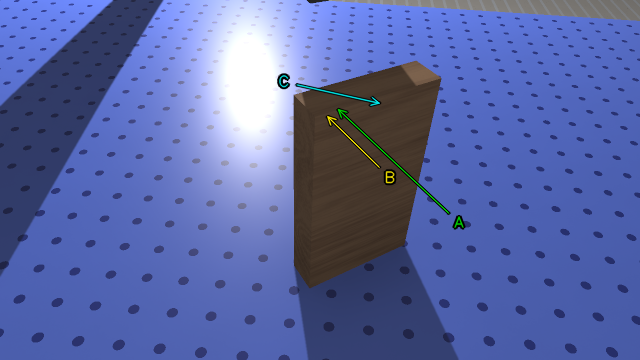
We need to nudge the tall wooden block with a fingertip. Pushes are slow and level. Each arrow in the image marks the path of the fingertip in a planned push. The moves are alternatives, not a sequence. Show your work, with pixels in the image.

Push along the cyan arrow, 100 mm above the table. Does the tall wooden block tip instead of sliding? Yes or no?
Center of mass: [358, 183]
Path: [296, 84] to [379, 103]
The push is 100 mm up, and the edge of the base is 10 mm past the center of mass.
Tipping takes table friction over about 0.1, and most tables have more.
Answer: Yes

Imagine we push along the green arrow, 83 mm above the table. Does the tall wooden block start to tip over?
Center of mass: [358, 183]
Path: [448, 213] to [338, 109]
The push is 83 mm up, and the edge of the base is 9 mm past the center of mass.
Tipping takes table friction over about 0.1, and most tables have more.
Answer: Yes.
